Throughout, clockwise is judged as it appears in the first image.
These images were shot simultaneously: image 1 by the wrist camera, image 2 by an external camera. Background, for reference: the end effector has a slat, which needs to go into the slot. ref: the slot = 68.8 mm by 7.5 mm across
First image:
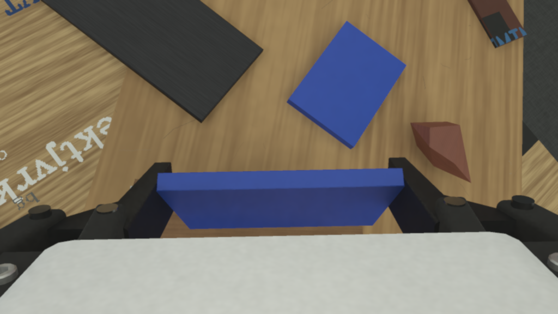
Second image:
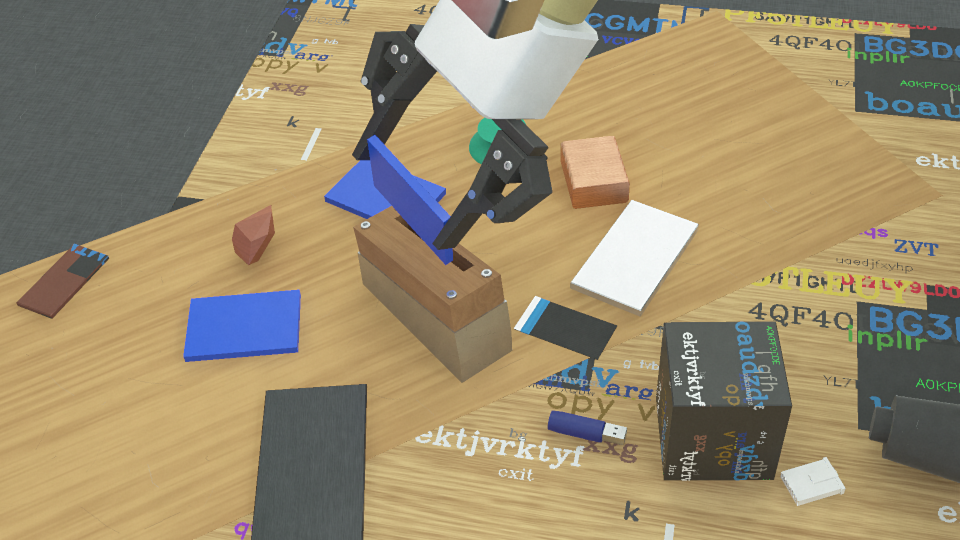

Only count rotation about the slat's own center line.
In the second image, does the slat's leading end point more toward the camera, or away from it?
away
